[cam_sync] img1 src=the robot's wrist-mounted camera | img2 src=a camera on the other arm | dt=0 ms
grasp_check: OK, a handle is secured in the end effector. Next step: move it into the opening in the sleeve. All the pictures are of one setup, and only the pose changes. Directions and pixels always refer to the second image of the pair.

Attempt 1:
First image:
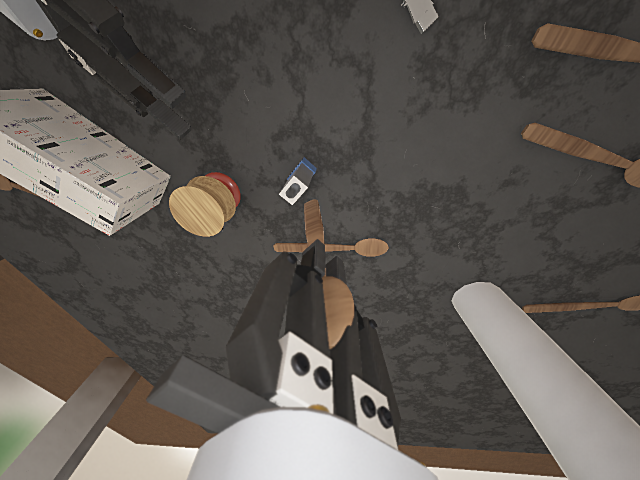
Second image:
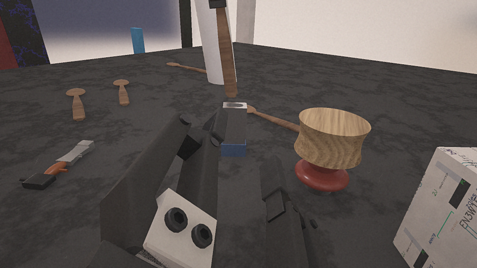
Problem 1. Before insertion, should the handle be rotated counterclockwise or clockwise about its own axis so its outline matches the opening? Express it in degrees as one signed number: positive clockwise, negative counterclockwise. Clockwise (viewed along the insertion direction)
-27
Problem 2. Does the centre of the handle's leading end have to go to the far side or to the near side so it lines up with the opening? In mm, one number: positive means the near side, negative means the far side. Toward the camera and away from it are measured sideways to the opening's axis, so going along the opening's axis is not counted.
18.4
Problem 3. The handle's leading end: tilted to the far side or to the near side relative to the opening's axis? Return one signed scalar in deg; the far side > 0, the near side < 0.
-7
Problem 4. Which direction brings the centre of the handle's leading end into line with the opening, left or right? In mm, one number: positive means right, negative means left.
3.3
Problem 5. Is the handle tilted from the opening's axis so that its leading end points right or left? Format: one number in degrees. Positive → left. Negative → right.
-9
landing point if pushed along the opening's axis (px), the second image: [231, 98]

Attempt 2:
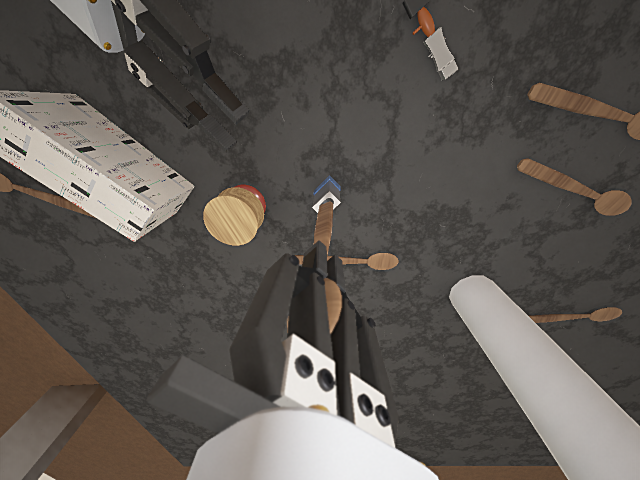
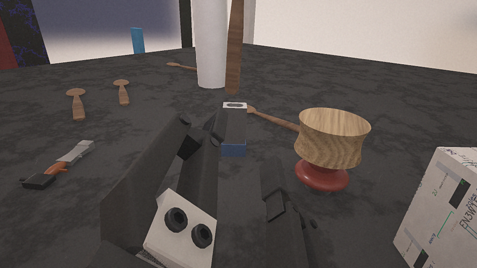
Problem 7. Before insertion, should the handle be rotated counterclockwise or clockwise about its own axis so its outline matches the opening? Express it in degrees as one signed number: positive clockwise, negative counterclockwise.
-20
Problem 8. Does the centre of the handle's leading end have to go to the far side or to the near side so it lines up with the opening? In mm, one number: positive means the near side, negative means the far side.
-3.6
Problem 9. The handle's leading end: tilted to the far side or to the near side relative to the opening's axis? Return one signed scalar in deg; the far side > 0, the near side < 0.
0
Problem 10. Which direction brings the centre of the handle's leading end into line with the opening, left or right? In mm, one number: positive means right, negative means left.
3.8
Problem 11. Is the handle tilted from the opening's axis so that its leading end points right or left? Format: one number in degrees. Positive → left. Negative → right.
2
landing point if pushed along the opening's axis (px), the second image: [231, 106]

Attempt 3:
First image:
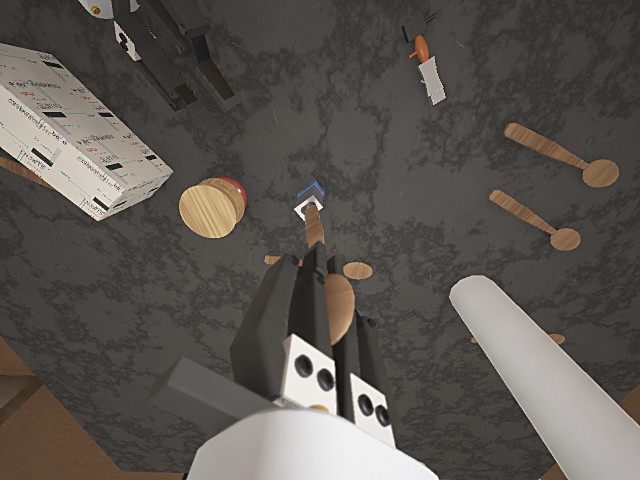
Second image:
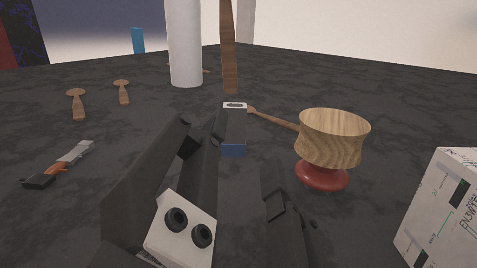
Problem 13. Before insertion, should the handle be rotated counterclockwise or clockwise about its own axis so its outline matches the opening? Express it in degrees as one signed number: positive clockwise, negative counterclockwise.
-2
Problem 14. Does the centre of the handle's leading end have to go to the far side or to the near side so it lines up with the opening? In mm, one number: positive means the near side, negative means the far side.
-1.5
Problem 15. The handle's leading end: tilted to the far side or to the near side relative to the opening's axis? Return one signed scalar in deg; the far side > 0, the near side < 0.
-4
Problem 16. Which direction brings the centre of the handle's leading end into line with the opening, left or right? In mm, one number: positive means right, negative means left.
4.4
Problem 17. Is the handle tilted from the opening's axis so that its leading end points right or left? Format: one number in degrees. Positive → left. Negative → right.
-5
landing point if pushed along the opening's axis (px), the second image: [230, 105]
